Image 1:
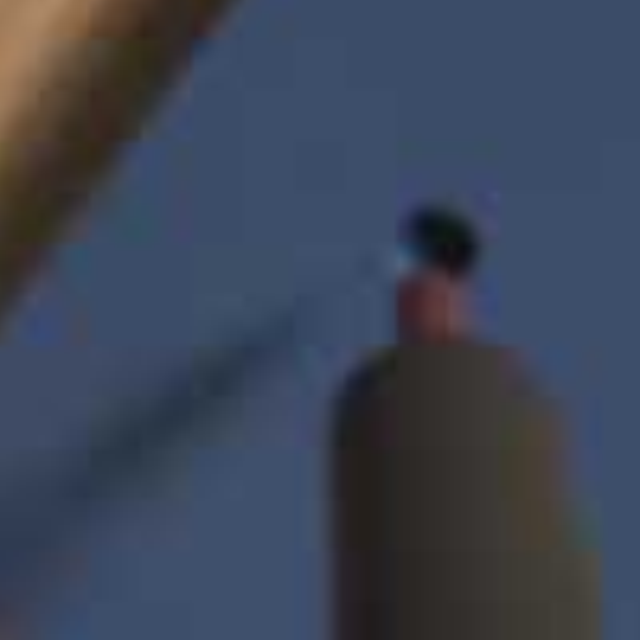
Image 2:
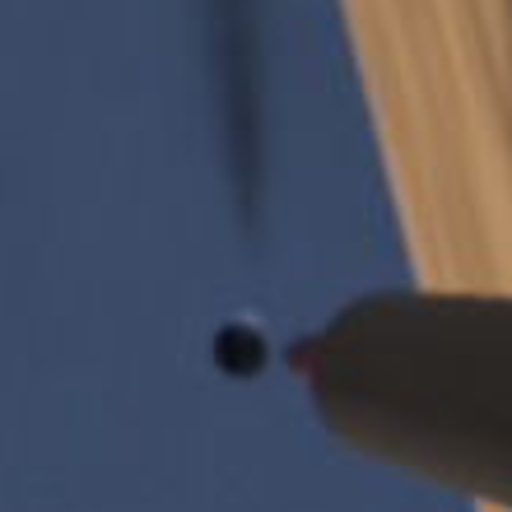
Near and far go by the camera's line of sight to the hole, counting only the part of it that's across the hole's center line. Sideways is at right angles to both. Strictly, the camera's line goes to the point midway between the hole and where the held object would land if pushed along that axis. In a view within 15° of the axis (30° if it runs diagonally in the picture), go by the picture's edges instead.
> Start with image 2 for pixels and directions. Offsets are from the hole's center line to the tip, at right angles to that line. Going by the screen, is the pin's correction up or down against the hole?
The correction is up on the screen.
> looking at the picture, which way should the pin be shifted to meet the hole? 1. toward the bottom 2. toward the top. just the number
2
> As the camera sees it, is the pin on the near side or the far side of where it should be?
the far side
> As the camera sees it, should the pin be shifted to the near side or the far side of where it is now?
the near side
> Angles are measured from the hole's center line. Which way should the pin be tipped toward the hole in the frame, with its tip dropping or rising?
dropping
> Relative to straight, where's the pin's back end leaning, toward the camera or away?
It's leaning toward the camera.
